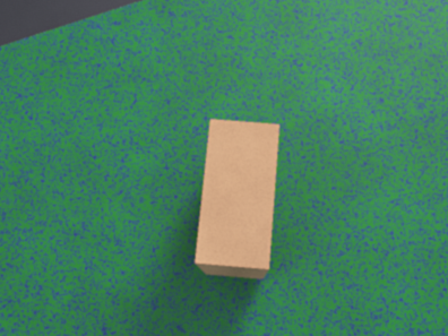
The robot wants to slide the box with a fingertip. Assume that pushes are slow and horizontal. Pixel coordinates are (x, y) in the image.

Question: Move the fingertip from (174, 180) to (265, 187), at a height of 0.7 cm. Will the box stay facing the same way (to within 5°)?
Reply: No.
